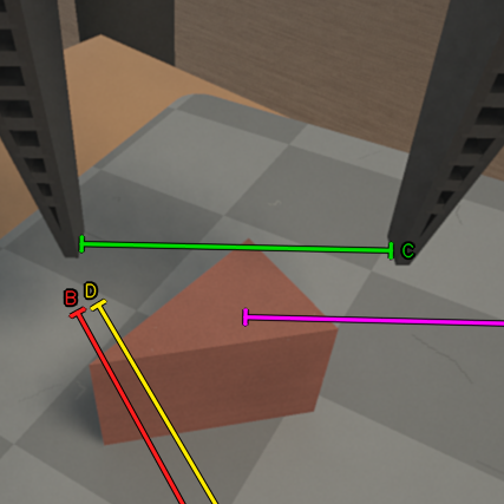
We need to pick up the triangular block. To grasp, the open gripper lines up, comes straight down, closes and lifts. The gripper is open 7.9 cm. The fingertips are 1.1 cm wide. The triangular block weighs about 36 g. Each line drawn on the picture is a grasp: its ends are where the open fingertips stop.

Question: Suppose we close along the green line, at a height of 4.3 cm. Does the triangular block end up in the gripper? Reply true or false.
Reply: false
